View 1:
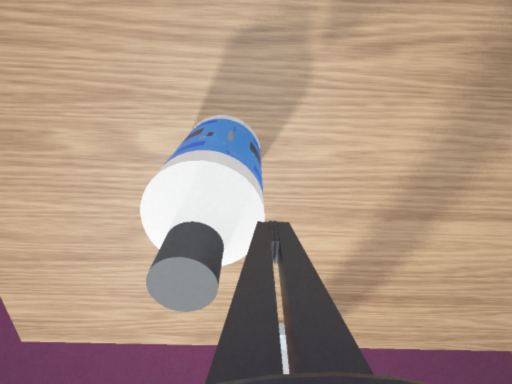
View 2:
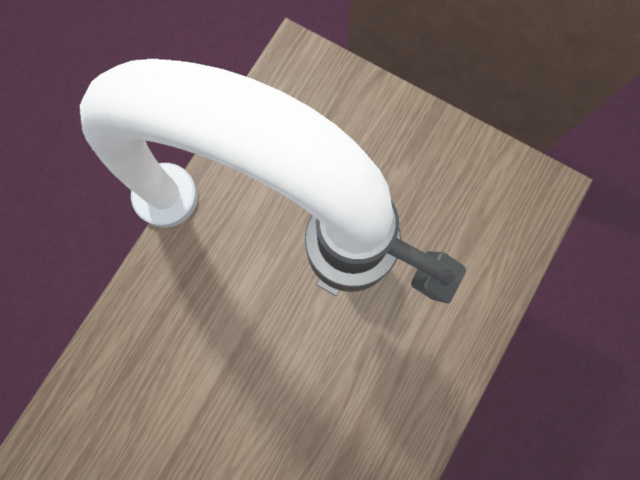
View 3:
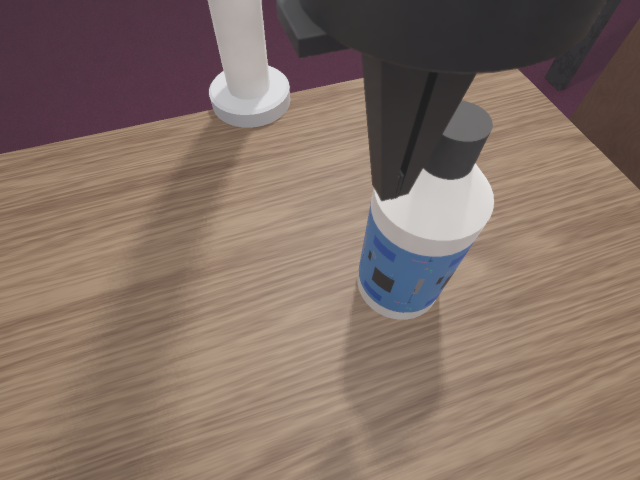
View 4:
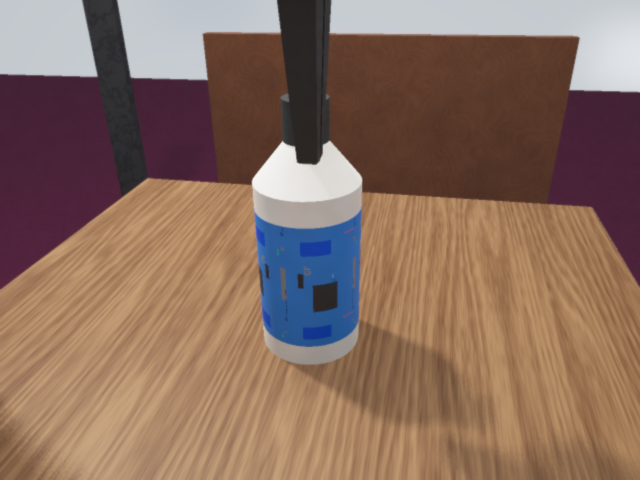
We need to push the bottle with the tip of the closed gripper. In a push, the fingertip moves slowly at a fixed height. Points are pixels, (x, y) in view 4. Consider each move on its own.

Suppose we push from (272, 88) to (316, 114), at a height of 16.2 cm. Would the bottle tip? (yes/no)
yes

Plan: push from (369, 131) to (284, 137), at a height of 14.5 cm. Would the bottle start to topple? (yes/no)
yes
